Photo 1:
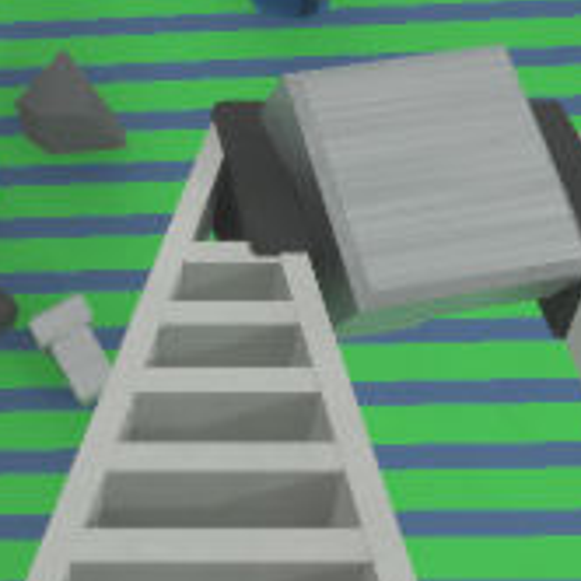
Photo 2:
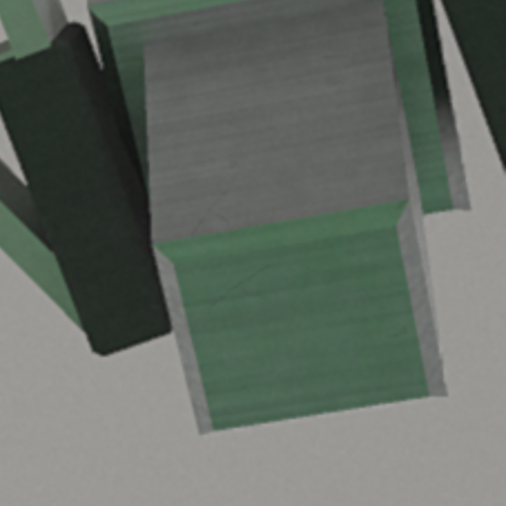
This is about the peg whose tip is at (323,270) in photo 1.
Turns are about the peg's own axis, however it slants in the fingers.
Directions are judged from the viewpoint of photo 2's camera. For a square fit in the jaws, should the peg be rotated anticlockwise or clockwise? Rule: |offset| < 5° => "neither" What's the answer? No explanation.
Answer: Anticlockwise
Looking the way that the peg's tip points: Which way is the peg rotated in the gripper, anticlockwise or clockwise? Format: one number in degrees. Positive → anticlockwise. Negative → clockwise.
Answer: 10
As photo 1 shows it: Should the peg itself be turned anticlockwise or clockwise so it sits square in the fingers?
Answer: Clockwise
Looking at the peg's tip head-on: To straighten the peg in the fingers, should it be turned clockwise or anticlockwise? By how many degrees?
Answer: 10° anticlockwise
